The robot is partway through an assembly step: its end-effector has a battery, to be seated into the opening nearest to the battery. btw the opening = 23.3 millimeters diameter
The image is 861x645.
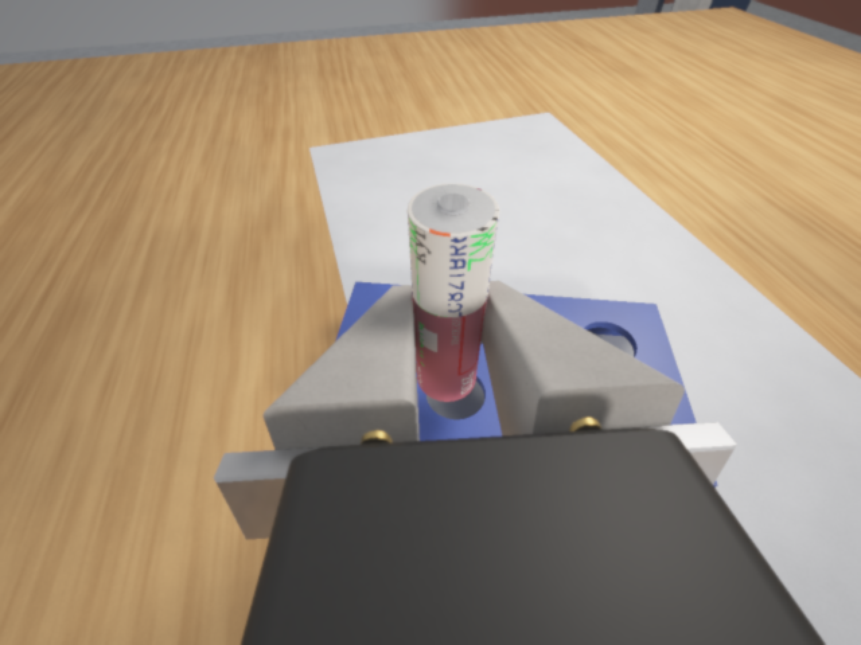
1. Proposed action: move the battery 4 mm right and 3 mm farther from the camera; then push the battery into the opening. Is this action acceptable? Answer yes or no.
Yes. It's already straight, so go ahead.
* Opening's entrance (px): (455, 392)
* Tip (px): (446, 376)
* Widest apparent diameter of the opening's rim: 60 px
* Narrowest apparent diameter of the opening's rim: 52 px
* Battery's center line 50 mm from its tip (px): (450, 272)
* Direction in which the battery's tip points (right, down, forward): [0.01, 0.65, 0.76]
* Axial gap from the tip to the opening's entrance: 15 mm
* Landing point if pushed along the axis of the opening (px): (445, 397)
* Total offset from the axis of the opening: 5 mm
